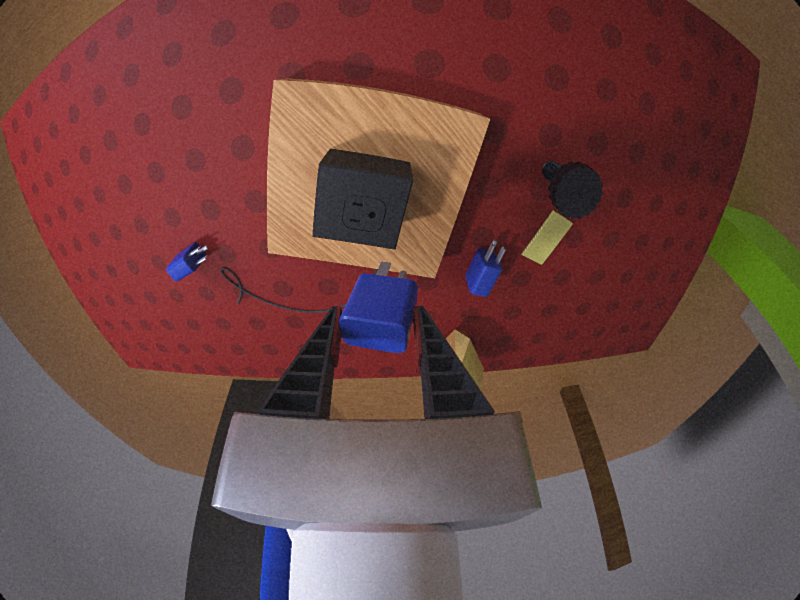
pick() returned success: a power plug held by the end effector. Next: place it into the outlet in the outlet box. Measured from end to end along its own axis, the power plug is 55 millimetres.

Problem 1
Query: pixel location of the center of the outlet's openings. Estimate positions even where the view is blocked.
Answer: (363, 214)

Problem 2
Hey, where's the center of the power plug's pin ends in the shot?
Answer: (394, 271)

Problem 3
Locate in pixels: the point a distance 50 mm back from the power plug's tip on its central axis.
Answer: (375, 329)

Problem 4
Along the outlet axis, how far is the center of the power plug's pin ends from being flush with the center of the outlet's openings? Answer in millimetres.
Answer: 34.9 mm

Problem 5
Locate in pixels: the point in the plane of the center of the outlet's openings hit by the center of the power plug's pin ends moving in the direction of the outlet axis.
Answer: (393, 243)

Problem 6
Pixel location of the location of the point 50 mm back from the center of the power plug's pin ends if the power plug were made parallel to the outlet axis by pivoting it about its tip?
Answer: (395, 330)

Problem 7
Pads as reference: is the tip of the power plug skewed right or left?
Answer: right

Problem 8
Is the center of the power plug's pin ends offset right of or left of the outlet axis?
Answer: right

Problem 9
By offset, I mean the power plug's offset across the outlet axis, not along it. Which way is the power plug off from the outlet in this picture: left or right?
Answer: right

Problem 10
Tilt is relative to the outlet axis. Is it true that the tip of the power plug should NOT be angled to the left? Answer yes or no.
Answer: no

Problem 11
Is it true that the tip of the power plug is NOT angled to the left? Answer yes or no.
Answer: yes

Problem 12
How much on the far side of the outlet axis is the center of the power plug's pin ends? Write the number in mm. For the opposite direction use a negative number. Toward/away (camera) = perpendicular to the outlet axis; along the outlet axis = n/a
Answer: 22.0

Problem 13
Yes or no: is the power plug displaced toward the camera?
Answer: No

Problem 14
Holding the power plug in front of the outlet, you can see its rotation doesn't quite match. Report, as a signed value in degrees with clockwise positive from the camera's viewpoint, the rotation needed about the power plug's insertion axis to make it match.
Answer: +11.4 degrees
